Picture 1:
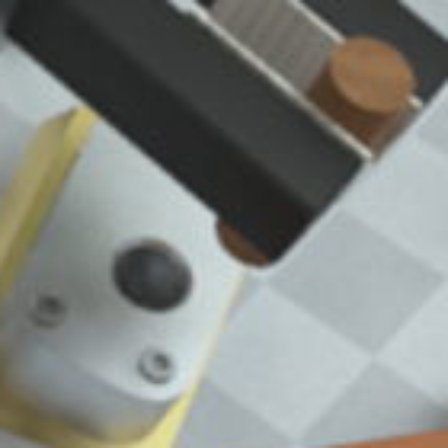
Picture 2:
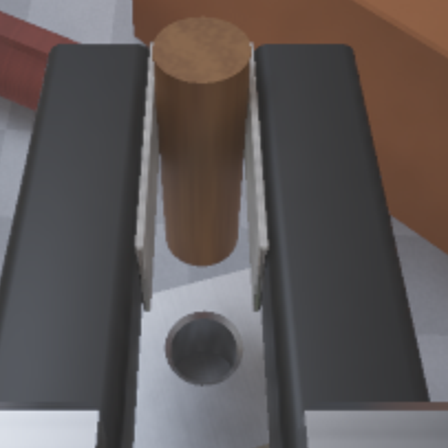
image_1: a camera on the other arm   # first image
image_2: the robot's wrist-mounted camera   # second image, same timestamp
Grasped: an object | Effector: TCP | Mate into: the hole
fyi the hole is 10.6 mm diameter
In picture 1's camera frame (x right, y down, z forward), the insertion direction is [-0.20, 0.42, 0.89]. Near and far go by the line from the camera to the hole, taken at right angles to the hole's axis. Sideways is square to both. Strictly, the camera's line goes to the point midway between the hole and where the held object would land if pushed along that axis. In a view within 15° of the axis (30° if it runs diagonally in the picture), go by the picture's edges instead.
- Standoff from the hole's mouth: 2.01 cm
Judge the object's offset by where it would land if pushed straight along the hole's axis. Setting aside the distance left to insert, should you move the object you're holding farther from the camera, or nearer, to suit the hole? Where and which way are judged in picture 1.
Farther
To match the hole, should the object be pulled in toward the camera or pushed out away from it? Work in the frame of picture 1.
Pushed out
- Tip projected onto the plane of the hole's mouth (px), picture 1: [195, 309]
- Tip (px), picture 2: [201, 234]
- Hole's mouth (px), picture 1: [151, 274]
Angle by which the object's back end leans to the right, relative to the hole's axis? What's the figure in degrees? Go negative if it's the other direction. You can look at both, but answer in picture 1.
0.0
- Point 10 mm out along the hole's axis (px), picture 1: [177, 237]
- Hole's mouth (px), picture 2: [204, 347]
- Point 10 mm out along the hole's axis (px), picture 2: [204, 317]
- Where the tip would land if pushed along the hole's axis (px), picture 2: [201, 302]
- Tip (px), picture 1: [252, 234]
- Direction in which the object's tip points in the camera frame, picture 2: [0.00, 0.66, 0.75]
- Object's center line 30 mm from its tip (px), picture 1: [352, 100]
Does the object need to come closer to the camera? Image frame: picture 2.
Yes.
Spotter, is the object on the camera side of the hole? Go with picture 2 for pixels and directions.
No
